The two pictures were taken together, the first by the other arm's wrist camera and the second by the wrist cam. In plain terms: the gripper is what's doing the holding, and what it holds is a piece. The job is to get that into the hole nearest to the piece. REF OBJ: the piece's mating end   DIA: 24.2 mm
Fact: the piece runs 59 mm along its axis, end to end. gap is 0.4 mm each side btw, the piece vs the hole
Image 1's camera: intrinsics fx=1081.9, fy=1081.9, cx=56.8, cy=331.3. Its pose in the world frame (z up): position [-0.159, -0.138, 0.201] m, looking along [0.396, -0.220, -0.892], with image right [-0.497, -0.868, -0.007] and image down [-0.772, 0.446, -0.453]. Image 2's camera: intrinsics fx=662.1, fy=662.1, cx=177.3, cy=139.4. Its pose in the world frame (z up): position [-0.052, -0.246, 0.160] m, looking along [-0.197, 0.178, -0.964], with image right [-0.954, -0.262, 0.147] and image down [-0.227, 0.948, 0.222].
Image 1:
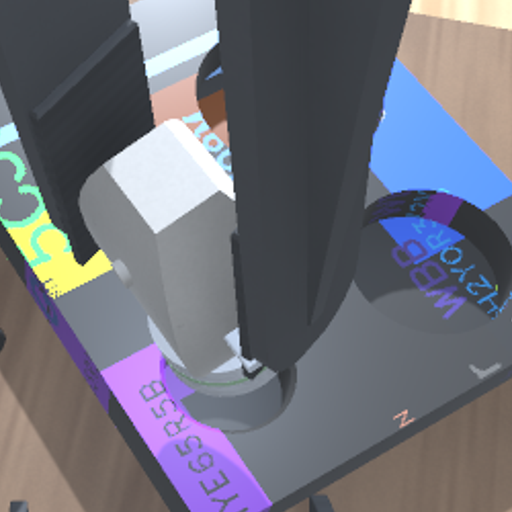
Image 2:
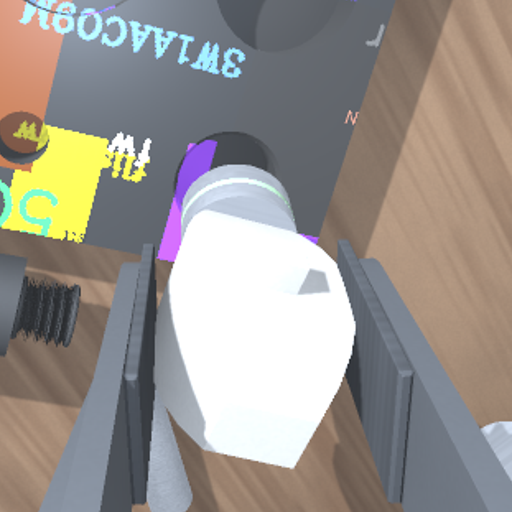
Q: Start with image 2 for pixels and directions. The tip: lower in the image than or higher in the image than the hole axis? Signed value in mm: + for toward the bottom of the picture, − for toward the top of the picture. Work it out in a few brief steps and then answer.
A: Tip at (235, 208), hole at (228, 185)
Gap along the axis ≈ 14.1 mm
Pushed straight in, it lands at (222, 190)
Its miss has a component of 4.9 px toward the bottom of the picture
Scale that way ≈ 3.92 px/mm
Offset = 4.9 / 3.92 = 1.3 mm
So: 1.3
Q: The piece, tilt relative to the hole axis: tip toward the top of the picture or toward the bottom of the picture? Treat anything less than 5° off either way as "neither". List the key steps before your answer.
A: Tip at (235, 208)
50 mm back along its center line: (254, 385)
If it were straight, that would be at (311, 315)
The difference has a component of 73.5 px toward the bottom of the picture
At about 5.87 px/mm, that's 73.5 / 5.87 = 12.5 mm
Its back end leans asin(12.5 / 50) = 14° that way, so its tip points toward the top of the picture
So: Up
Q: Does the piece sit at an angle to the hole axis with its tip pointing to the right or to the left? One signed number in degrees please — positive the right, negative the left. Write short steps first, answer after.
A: Tip at (235, 208)
50 mm back along its center line: (254, 385)
If it were straight, that would be at (311, 315)
The difference has a component of 49.7 px to the left
At about 6.3 px/mm, that's 49.7 / 6.3 = 7.9 mm
Its back end leans asin(7.9 / 50) = 9° that way, so its tip points to the right
So: 9
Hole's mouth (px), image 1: (228, 369)
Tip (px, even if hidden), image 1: (227, 336)
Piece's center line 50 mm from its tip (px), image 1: (173, 209)
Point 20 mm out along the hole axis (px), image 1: (243, 322)
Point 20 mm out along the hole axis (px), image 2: (248, 211)
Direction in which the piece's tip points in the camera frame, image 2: [0.02, -0.46, 0.89]
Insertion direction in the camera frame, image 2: [-0.15, -0.22, 0.96]
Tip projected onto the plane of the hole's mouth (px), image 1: (218, 369)
